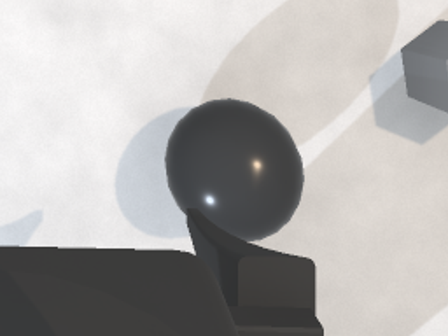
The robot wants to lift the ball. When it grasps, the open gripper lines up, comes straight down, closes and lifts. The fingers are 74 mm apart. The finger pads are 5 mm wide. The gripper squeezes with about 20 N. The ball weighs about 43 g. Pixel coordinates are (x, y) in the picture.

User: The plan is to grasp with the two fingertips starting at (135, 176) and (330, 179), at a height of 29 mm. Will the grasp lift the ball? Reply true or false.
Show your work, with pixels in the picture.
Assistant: Way in: clear.
The fingers overlap it by 22 mm from their tips.
Width at the pads: 50 mm
Once gripped, the pads press on it about 15° from head-on.
Weight: about 43 g
Center of mass: (231, 167), 3 mm horizontally from the middle of where it's gripped
The pads can hold that.
Answer: true
